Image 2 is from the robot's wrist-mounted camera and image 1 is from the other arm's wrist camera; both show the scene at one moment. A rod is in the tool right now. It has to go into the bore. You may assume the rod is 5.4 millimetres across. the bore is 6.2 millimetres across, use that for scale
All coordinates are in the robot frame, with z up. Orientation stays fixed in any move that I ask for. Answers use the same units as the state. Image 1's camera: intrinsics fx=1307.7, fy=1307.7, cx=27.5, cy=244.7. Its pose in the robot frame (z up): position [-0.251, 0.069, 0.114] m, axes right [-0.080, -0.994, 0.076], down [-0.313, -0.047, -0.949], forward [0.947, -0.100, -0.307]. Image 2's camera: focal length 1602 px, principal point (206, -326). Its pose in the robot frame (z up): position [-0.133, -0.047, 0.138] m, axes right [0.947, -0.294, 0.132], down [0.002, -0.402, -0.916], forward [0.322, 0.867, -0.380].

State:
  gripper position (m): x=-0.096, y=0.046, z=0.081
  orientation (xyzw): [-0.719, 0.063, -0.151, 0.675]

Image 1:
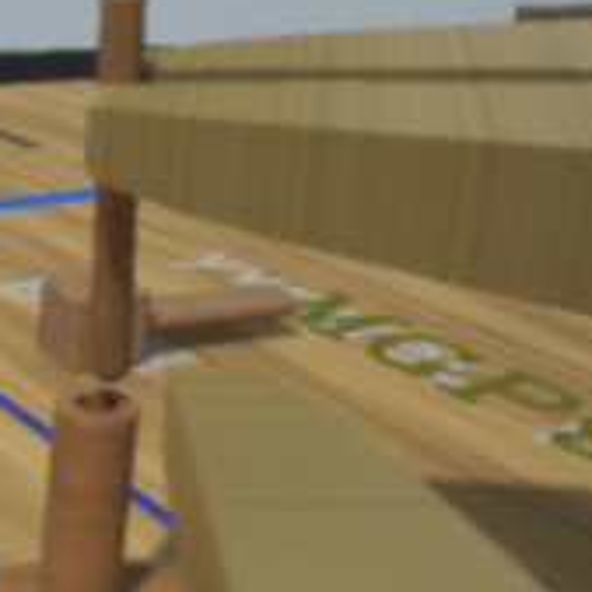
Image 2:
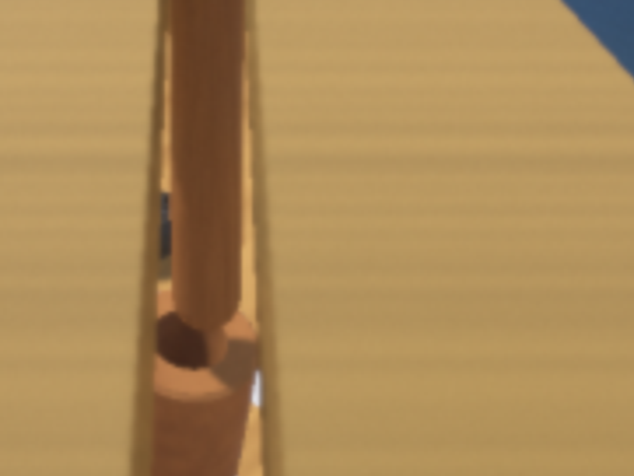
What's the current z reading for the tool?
0.081 m
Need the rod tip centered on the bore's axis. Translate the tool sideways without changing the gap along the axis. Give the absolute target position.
x=-0.097, y=0.047, z=0.081
